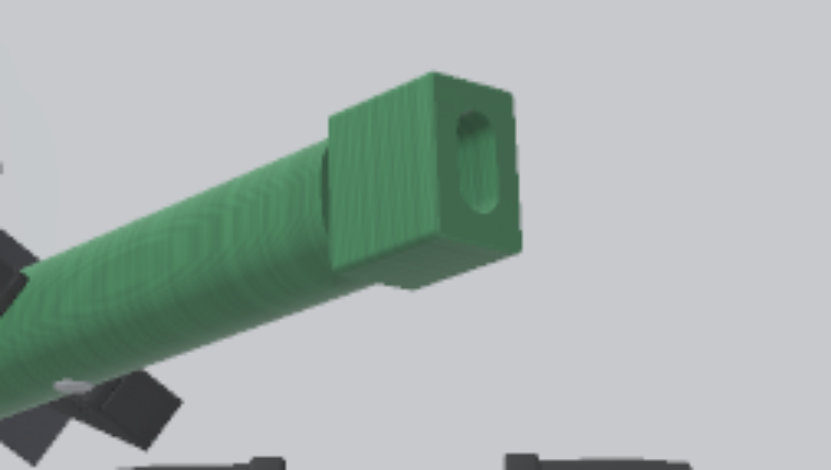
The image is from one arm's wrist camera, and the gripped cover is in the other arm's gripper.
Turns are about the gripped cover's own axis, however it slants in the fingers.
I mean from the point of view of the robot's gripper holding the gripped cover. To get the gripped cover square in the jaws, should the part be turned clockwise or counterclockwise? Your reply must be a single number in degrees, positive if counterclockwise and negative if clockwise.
27
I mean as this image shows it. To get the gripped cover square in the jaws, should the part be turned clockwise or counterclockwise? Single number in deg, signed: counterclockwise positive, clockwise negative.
-27
